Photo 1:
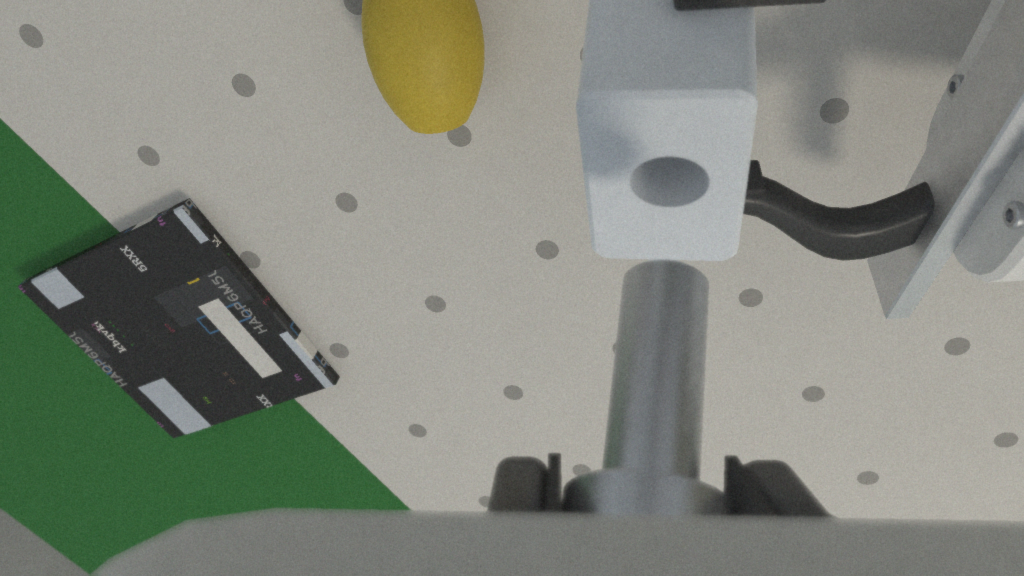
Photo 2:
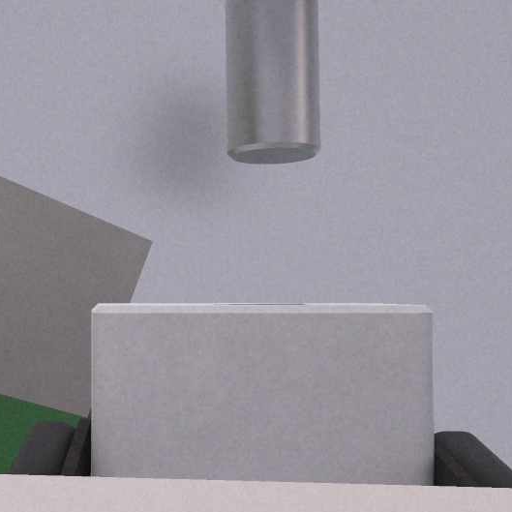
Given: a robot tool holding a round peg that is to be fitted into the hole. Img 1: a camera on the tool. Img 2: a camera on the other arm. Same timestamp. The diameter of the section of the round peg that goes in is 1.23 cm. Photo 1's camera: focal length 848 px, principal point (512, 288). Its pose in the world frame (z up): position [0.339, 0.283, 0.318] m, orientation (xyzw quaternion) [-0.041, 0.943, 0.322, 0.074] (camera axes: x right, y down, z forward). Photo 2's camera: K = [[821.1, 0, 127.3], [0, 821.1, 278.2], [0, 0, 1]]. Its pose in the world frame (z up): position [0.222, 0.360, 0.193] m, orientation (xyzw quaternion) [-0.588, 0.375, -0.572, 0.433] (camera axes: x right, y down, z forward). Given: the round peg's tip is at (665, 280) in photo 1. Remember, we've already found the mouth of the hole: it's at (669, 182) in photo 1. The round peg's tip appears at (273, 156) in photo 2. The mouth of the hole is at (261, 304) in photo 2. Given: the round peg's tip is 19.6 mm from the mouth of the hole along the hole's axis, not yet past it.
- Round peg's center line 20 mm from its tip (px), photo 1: (655, 407)
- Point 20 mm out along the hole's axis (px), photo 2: (260, 153)
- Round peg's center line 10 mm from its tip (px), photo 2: (272, 82)
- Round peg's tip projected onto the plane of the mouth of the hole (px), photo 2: (273, 304)
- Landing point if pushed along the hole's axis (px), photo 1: (670, 176)

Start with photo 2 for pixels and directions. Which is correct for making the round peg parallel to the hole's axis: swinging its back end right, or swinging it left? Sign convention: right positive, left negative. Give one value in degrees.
0.6

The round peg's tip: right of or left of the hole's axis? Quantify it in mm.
2 mm right

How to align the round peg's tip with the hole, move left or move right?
Left

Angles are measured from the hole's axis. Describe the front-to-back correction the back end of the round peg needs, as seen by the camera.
Leaning toward the camera
